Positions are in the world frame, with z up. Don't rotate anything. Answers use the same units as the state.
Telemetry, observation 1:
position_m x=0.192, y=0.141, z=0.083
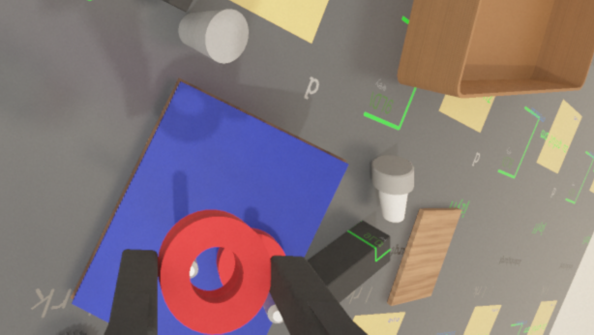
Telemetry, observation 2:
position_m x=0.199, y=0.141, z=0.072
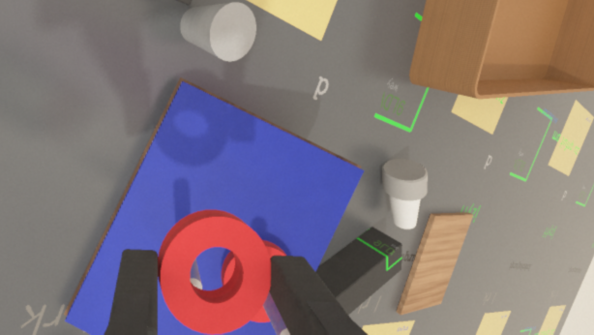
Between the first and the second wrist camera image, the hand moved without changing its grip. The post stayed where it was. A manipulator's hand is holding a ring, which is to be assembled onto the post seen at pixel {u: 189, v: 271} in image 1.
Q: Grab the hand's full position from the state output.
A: x=0.199, y=0.141, z=0.072
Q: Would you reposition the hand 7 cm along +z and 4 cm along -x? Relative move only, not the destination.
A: x=-0.040, y=0.000, z=0.070
